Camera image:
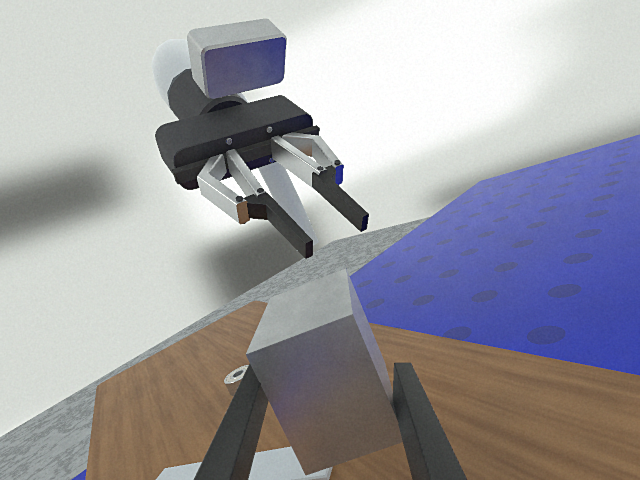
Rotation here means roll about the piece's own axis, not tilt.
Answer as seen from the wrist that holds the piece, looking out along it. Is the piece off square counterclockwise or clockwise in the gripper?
counterclockwise
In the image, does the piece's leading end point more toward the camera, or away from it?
away
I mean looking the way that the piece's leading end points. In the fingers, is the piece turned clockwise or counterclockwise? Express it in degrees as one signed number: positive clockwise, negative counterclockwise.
-22
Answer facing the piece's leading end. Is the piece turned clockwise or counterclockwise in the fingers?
clockwise
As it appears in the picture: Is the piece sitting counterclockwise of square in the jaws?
yes
